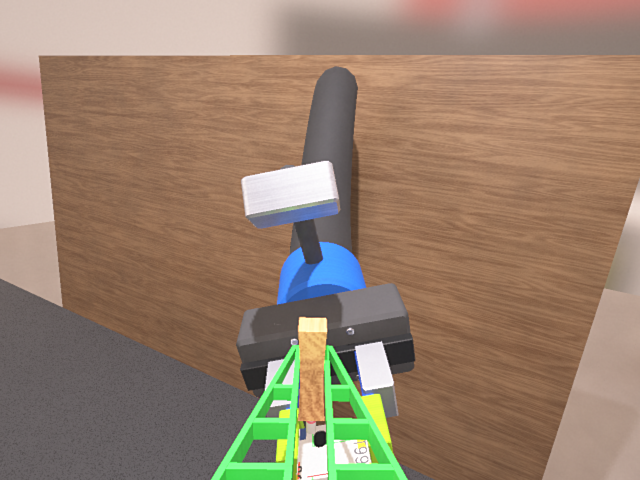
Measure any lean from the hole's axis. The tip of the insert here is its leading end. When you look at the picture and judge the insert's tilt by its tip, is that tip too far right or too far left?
The tip is too far left.

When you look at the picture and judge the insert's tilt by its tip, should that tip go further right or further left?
The tip should go further right.

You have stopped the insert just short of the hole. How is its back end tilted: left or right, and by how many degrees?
Right, 12°

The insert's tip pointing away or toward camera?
away

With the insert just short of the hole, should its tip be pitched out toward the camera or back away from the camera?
Out toward the camera

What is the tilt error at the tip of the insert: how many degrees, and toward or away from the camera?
3° away from the camera

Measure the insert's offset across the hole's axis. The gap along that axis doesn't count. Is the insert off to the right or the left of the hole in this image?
The left

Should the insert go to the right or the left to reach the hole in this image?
The right

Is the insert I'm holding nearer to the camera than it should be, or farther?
It's farther than it should be.

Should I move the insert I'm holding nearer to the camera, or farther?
I should move it nearer.
